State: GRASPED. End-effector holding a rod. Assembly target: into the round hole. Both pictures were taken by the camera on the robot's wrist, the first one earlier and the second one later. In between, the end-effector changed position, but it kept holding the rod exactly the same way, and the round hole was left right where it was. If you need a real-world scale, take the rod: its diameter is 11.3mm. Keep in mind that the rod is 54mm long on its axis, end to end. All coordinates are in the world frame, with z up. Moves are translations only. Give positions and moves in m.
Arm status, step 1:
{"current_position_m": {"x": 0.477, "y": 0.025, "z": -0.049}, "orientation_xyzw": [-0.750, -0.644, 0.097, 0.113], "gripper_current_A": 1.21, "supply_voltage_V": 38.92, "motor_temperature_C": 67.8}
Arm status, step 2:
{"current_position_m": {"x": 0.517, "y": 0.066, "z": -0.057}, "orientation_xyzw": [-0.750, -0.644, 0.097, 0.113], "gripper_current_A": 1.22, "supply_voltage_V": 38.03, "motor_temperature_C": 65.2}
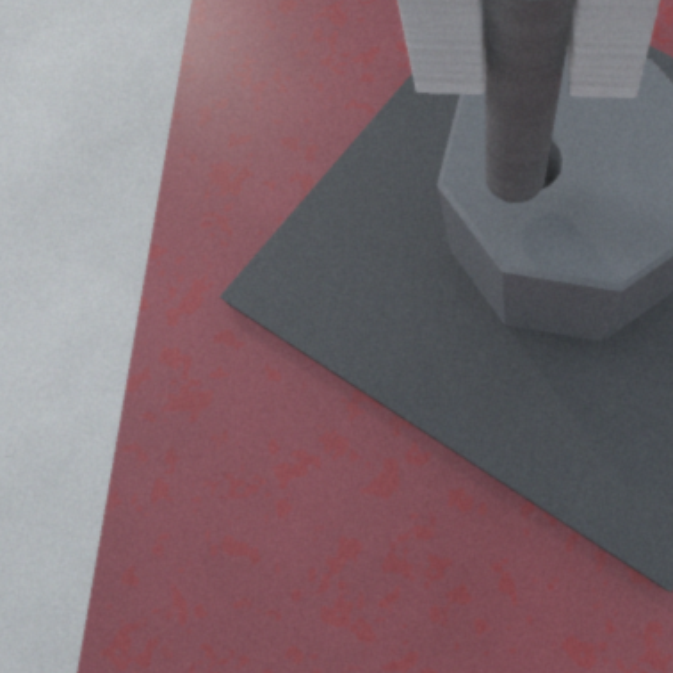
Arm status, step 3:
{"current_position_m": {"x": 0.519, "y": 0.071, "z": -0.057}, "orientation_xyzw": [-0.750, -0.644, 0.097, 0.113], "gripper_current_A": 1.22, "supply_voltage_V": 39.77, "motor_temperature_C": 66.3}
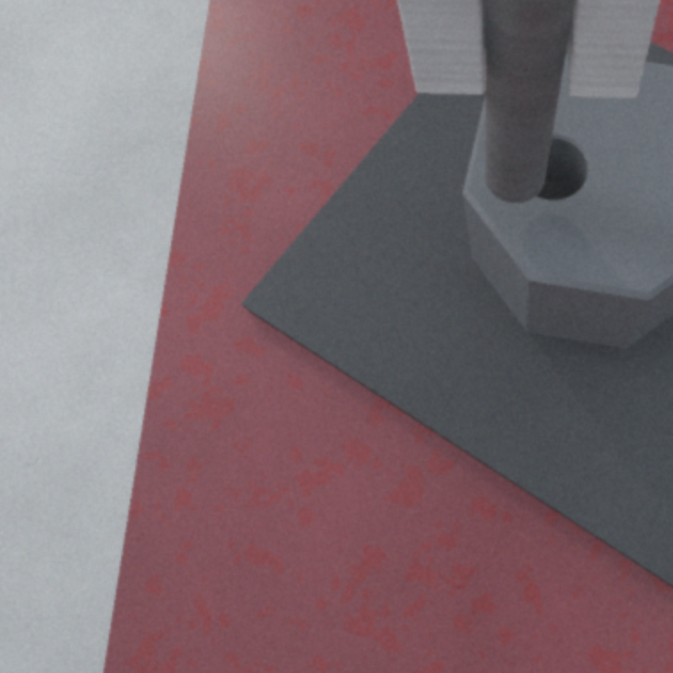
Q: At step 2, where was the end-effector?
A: {"x": 0.517, "y": 0.066, "z": -0.057}
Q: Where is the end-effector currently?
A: {"x": 0.519, "y": 0.071, "z": -0.057}
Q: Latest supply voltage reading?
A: 39.77 V
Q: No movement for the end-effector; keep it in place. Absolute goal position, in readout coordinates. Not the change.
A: {"x": 0.519, "y": 0.071, "z": -0.057}
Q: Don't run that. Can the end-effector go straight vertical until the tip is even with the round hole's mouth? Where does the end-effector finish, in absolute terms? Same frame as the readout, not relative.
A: {"x": 0.519, "y": 0.071, "z": -0.065}
